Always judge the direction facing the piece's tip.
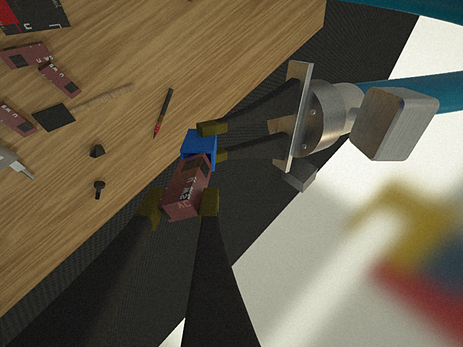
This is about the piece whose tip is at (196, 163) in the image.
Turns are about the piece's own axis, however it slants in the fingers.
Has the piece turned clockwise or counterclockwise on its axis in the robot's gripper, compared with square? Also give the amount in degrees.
clockwise, 23.3°

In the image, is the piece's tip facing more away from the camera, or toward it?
away

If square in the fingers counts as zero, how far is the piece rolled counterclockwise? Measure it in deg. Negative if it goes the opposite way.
-23.3
